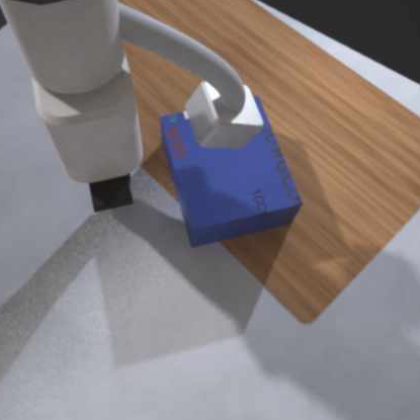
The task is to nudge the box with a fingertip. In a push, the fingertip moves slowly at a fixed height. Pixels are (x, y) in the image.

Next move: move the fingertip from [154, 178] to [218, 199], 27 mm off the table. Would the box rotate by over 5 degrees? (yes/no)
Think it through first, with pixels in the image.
In the image, it goes mostly right.
The center of mass is at [225, 170]. Projected to the push's height, it's at [226, 164].
The push's line passes below the center of mass.
Pushing right, below the center of mass, turns it counterclockwise.
Answer: yes
